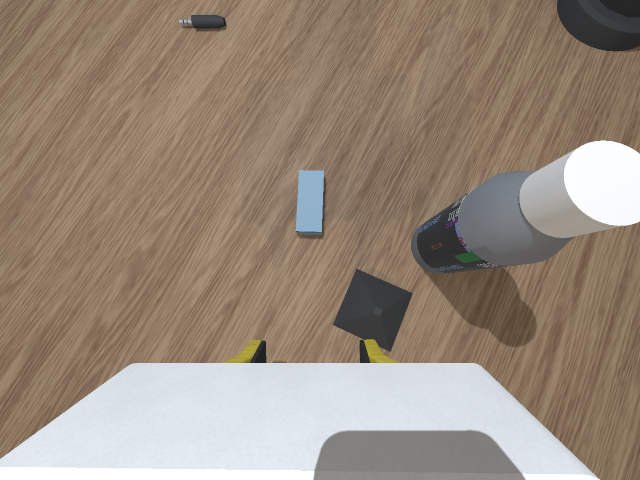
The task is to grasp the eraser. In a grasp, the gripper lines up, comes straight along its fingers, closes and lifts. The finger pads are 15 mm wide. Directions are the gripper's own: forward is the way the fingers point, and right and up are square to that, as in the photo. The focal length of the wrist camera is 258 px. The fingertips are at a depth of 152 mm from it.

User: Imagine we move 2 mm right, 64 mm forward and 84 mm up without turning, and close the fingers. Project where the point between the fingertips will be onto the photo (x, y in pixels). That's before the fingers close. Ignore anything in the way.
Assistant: (317, 212)

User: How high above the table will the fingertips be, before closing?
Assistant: 6 mm

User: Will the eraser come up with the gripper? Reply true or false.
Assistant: true

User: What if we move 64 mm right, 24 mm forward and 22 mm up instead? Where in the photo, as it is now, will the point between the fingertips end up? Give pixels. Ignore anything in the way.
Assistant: (410, 301)

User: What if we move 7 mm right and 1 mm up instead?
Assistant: (324, 350)

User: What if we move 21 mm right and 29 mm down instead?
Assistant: (348, 398)

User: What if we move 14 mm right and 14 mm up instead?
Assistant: (336, 328)
